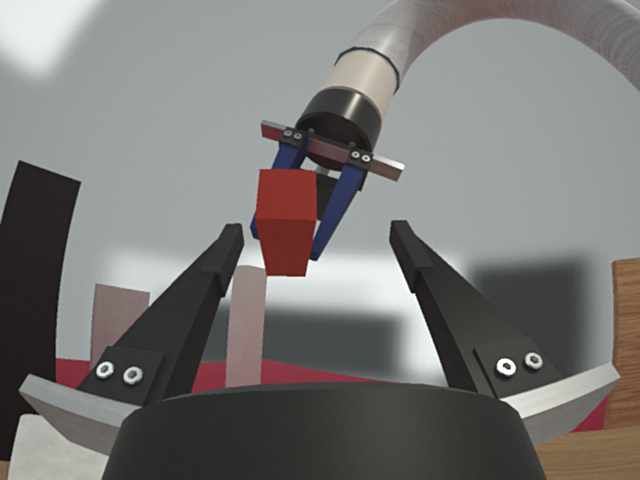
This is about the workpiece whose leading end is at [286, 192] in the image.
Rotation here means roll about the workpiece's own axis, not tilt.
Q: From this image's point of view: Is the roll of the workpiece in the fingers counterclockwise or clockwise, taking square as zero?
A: Counterclockwise

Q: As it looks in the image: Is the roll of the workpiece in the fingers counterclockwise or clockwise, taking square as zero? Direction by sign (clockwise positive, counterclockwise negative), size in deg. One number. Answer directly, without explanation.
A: -22

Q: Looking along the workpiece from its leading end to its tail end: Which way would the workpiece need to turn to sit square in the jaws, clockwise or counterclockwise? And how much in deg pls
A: Clockwise, 22°
